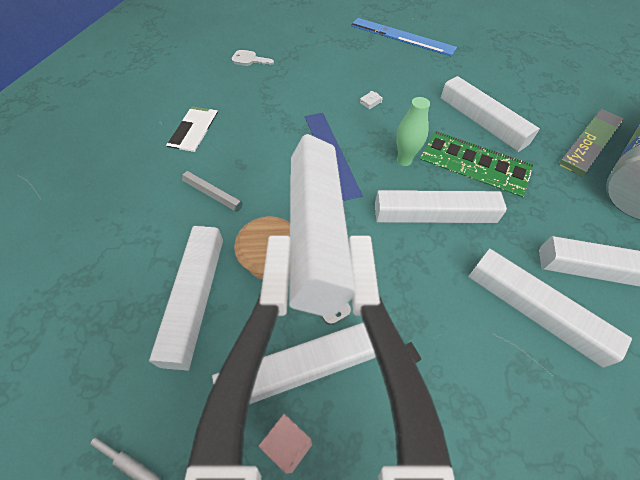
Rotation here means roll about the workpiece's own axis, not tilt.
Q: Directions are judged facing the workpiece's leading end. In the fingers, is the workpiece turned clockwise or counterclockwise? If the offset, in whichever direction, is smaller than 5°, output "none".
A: counterclockwise
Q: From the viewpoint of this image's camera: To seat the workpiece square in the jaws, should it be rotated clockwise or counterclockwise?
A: counterclockwise
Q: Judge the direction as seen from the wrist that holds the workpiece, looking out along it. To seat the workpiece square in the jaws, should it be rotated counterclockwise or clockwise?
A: counterclockwise
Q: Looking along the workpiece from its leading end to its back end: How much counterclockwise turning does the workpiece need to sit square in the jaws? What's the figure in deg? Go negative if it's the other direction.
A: -28
